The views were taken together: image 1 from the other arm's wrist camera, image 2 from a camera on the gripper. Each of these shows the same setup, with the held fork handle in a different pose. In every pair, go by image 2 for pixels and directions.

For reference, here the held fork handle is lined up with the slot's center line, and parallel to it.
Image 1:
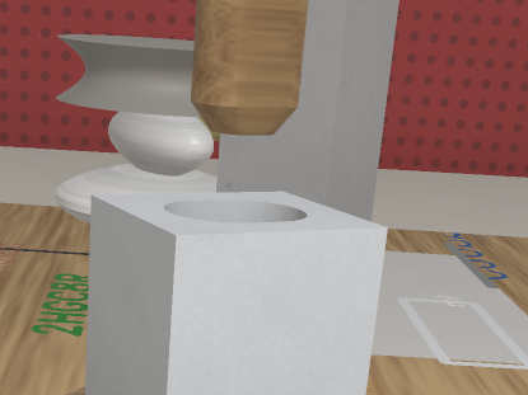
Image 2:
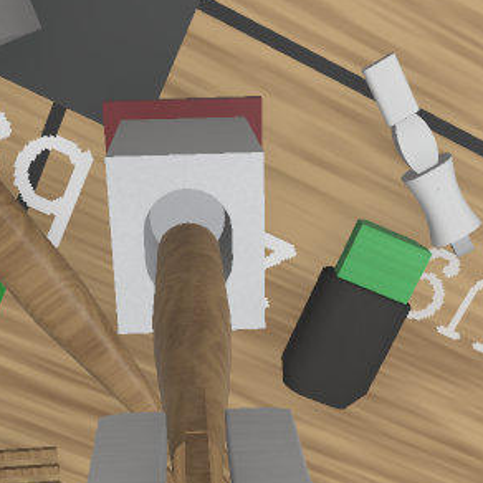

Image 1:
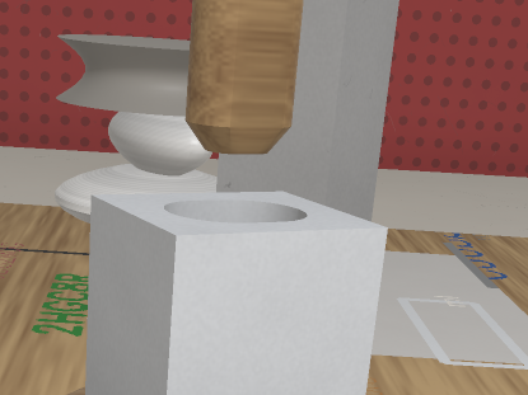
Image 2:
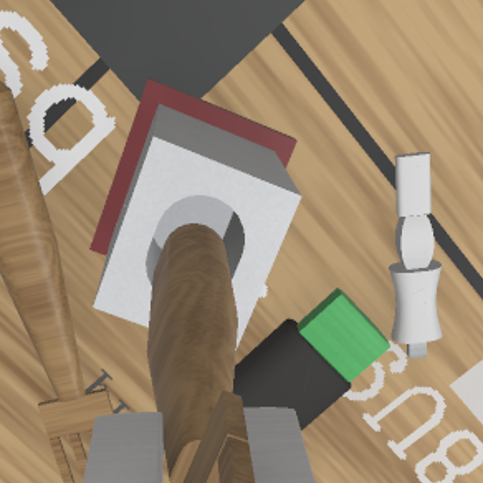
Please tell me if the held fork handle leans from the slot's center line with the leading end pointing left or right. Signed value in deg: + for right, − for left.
0
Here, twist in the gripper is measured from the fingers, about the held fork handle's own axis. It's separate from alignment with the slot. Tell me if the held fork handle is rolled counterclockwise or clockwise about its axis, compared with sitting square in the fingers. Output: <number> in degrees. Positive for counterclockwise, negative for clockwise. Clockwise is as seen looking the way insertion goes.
-23
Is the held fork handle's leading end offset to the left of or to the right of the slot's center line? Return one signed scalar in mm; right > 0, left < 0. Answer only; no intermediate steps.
-1.3
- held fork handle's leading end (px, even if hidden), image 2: (188, 261)

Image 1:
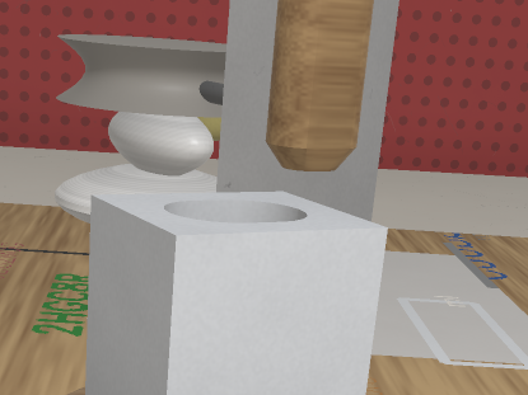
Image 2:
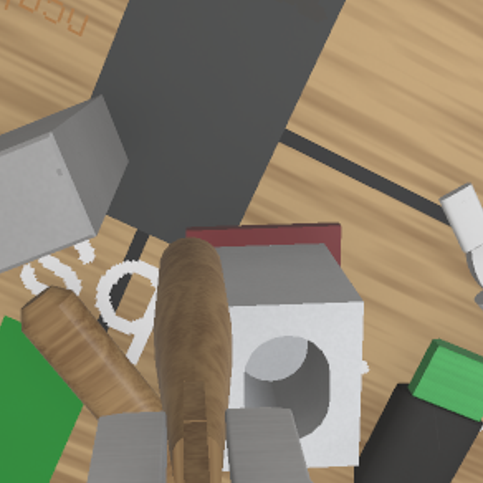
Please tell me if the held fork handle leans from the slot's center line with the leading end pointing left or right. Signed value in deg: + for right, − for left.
0
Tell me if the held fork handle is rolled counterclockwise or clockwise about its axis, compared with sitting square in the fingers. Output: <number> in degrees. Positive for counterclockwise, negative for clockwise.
0
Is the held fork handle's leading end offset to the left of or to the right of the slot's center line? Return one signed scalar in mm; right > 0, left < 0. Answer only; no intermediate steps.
-13.8
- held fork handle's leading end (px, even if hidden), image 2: (190, 276)

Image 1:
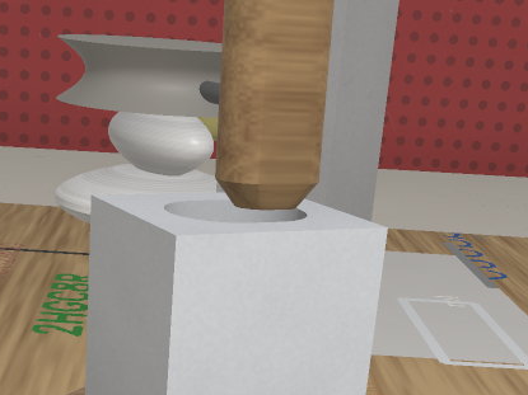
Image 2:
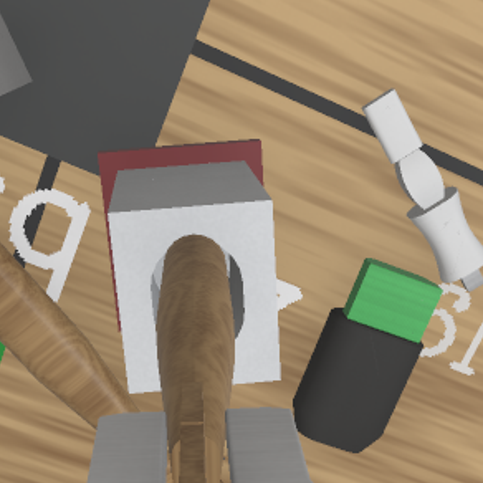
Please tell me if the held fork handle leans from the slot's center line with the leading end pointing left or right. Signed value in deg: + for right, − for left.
2
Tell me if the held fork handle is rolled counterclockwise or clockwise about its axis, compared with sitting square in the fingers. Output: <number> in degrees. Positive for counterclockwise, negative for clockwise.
0
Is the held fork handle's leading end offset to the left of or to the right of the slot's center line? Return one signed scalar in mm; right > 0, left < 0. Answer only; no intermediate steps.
-0.4
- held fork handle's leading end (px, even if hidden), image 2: (195, 274)

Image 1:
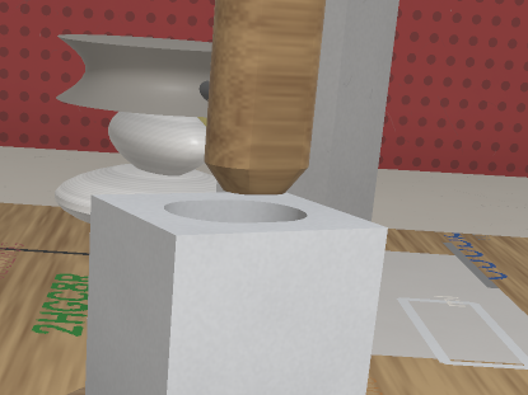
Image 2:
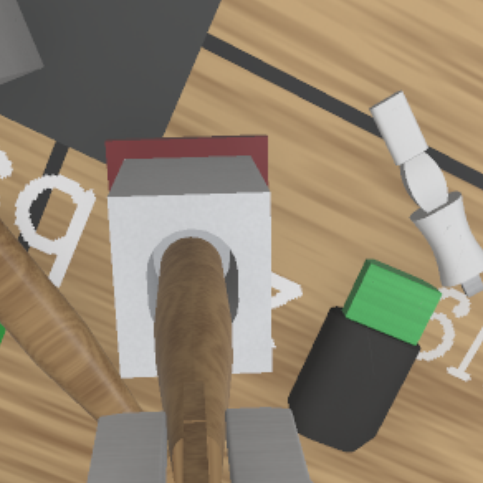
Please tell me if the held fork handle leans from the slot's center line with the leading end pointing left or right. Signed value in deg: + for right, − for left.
0
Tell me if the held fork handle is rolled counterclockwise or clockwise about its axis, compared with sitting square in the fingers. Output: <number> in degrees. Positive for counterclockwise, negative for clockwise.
0
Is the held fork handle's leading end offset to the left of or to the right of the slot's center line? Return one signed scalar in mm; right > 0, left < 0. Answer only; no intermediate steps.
-0.2
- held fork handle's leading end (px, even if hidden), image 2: (191, 276)

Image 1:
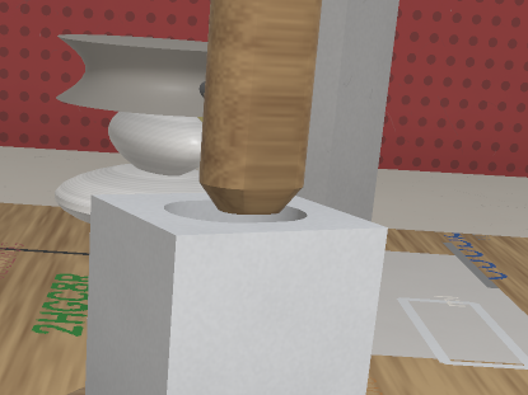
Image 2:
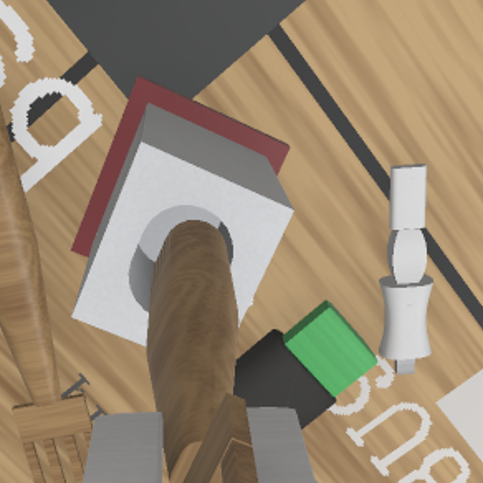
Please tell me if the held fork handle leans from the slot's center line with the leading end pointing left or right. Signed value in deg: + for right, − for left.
0
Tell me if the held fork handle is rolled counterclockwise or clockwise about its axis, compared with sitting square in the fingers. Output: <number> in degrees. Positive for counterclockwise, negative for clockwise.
-26
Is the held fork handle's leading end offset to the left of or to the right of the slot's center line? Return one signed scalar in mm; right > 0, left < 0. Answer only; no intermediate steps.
1.5
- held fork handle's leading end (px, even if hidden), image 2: (188, 257)
